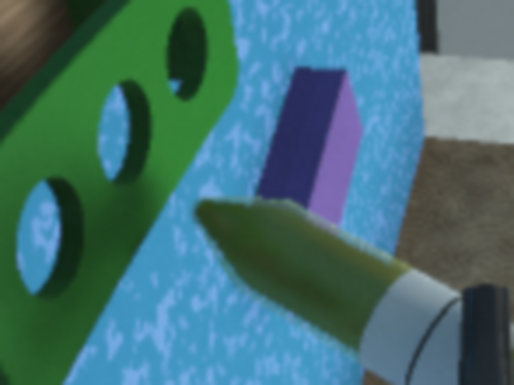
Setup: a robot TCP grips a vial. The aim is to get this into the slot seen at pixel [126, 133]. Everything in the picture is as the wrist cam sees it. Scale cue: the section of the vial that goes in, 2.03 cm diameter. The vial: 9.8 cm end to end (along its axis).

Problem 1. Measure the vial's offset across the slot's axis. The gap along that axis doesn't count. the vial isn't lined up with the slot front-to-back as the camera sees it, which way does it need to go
forward, toward the camera
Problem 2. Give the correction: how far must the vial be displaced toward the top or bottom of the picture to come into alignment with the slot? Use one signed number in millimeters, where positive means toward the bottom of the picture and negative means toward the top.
-14 mm
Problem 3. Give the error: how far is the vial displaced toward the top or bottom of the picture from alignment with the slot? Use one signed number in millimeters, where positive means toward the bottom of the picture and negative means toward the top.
+14 mm
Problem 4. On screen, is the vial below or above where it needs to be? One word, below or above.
below
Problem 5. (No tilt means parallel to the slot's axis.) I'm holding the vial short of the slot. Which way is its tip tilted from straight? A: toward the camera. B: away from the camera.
B
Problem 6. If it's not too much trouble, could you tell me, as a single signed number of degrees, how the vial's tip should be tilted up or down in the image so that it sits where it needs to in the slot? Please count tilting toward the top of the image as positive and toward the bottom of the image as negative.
-21°
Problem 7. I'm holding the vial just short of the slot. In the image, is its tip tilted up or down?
Up
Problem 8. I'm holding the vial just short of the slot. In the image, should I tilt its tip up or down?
Down
